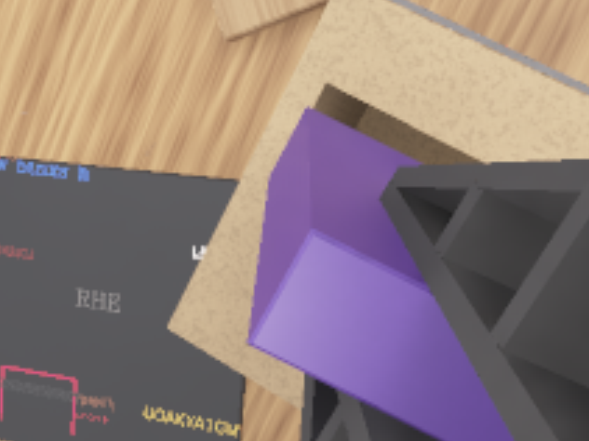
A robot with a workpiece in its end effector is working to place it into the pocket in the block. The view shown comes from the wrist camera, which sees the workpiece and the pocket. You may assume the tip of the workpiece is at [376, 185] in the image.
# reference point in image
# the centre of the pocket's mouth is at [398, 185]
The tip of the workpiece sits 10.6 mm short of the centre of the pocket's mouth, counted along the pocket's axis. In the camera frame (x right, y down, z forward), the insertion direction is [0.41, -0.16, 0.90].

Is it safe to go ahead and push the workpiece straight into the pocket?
Not yet. Tilt the workpiece's tail end 15° left and 8° up in the image, pivoting on its tip. Then slide it straight in.
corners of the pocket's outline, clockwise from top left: [326, 82], [534, 188], [472, 291], [274, 183]
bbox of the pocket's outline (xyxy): [274, 82, 534, 291]
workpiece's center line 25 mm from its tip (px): [390, 229]
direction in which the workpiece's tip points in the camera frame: [0.15, -0.30, 0.94]
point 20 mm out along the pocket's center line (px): [371, 196]
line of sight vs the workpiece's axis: 13°
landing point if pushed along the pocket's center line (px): [390, 180]
